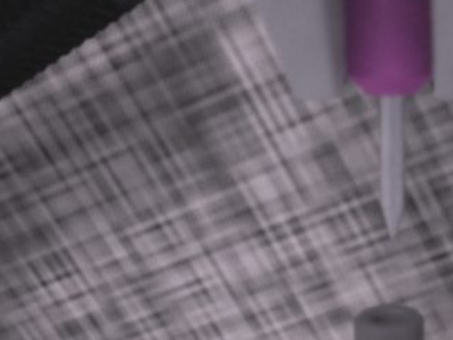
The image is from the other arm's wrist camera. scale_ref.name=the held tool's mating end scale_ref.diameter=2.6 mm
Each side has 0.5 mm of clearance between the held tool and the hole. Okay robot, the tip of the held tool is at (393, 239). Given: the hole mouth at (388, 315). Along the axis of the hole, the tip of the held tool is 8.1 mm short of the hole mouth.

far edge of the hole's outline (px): (388, 309)
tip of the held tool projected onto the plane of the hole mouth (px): (394, 311)
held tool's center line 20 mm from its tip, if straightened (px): (390, 52)
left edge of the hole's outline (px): (371, 316)
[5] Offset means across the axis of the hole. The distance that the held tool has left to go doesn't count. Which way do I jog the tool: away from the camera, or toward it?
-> toward
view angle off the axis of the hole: 68°
